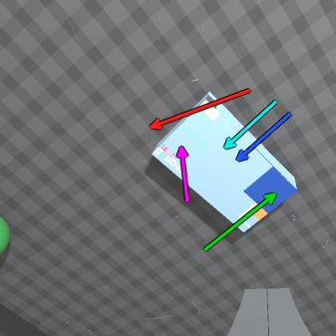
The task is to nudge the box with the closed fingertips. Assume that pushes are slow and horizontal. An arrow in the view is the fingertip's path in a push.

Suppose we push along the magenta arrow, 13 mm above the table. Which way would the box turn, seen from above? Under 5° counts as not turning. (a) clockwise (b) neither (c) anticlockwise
a

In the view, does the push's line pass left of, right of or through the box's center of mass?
Left of it

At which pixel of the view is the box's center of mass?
(227, 166)

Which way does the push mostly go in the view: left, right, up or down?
up

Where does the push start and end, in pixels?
From (187, 200) to (181, 148)
